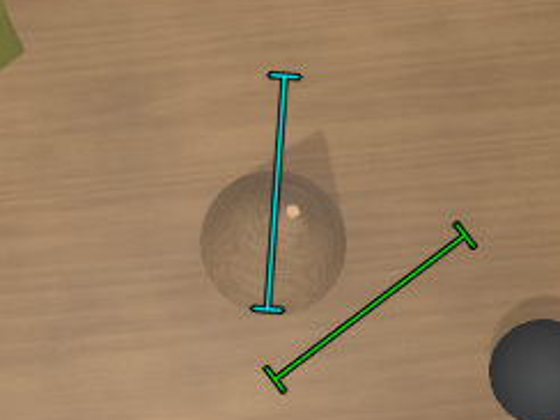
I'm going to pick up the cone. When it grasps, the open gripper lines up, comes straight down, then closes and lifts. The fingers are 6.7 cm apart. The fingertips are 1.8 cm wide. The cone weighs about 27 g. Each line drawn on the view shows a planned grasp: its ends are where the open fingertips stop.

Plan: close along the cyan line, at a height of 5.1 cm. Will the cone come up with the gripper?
Yes
